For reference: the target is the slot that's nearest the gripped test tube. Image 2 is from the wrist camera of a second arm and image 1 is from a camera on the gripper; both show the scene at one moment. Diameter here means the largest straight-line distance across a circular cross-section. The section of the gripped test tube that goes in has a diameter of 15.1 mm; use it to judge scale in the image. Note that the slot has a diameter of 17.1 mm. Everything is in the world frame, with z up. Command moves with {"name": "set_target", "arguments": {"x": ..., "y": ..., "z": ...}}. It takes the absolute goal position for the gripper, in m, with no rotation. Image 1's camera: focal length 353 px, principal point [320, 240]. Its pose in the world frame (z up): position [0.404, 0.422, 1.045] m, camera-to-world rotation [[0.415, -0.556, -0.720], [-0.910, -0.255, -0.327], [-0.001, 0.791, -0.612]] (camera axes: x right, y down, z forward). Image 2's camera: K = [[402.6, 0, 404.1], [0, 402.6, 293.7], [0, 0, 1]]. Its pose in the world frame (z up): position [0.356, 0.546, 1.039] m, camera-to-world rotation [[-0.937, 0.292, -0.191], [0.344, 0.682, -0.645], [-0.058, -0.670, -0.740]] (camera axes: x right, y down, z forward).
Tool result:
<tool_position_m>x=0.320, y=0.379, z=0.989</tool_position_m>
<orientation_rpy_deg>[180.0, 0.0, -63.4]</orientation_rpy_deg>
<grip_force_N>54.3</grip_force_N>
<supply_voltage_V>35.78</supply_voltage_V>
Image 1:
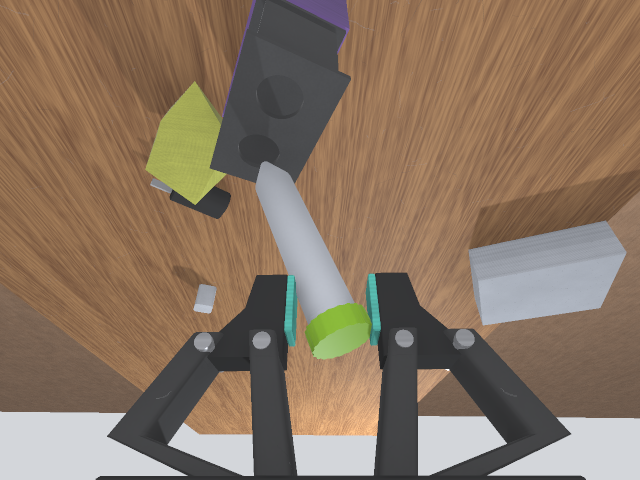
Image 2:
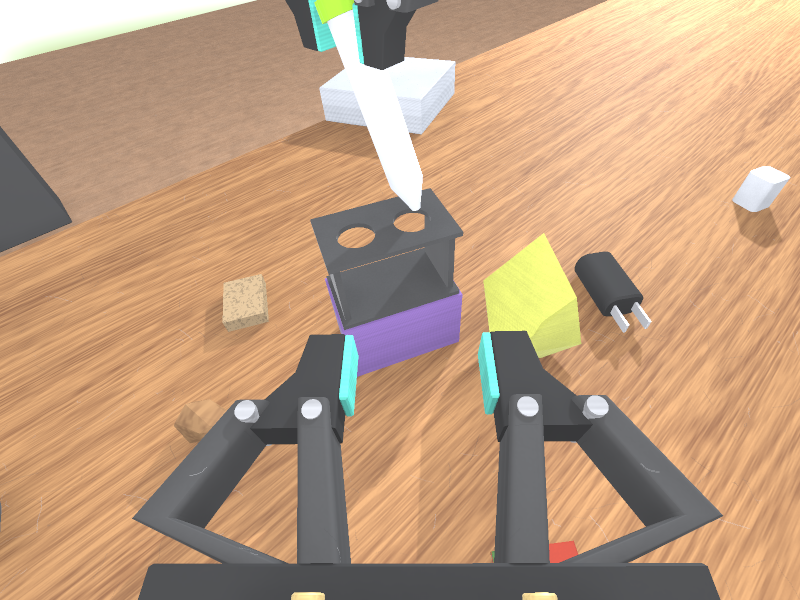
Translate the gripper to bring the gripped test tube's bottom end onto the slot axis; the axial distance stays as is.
{"name": "set_target", "arguments": {"x": 0.324, "y": 0.383, "z": 0.989}}
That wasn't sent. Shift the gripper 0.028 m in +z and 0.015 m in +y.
{"name": "set_target", "arguments": {"x": 0.320, "y": 0.394, "z": 1.017}}
